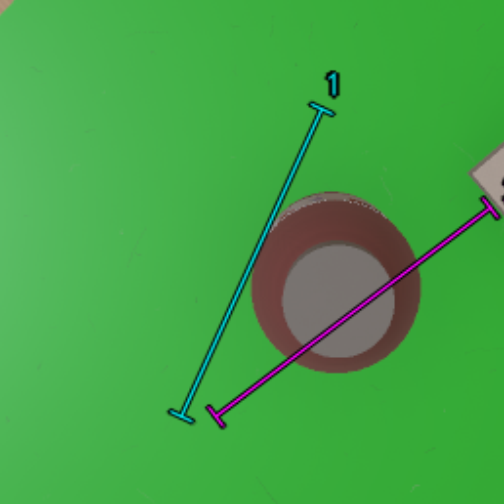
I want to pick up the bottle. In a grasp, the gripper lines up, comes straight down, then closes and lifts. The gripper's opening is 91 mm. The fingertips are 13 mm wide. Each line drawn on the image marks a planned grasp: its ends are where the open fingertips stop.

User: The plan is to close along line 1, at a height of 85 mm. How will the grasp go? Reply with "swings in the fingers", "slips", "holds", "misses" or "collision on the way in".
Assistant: slips
